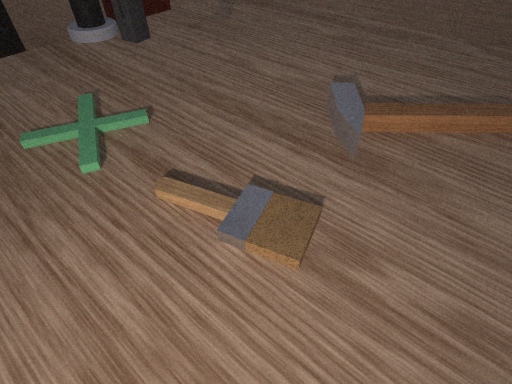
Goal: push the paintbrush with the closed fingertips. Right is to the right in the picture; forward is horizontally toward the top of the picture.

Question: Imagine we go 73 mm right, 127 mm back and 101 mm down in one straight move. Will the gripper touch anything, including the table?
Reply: No
